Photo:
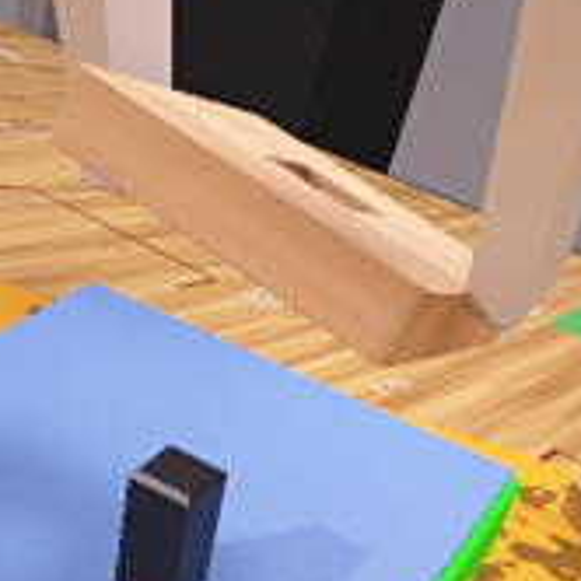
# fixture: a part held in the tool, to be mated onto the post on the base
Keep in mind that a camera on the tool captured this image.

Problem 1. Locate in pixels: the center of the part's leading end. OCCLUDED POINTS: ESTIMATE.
x=290, y=250
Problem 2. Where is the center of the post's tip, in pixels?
x=179, y=469
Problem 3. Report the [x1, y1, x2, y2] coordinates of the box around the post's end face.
[138, 444, 220, 496]
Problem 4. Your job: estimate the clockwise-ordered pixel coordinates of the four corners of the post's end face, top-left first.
x=138, y=470, x=171, y=444, x=220, y=468, x=188, y=496
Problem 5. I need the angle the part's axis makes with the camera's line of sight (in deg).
79
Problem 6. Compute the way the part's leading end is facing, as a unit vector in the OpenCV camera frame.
[-0.44, 0.77, 0.46]
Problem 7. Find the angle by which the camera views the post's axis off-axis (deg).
53
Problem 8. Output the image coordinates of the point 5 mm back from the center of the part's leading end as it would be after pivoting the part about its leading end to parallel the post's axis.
x=300, y=207
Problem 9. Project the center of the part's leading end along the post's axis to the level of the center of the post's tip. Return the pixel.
x=242, y=470
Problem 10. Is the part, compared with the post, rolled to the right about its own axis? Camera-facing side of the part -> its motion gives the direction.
no
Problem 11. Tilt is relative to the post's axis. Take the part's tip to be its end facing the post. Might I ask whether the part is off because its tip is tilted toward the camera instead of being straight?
Yes
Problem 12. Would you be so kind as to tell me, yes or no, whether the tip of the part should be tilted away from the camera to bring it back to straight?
Yes
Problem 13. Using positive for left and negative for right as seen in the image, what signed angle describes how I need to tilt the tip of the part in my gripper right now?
-18°
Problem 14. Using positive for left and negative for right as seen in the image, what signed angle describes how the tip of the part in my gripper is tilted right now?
18°
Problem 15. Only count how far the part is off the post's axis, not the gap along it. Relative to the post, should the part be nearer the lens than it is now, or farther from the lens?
Nearer
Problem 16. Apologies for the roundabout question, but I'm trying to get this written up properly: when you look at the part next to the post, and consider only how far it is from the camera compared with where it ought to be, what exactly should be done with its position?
Move it closer to the camera
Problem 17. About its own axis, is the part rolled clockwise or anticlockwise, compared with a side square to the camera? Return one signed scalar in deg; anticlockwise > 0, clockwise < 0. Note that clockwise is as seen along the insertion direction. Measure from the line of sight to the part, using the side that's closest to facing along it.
-21
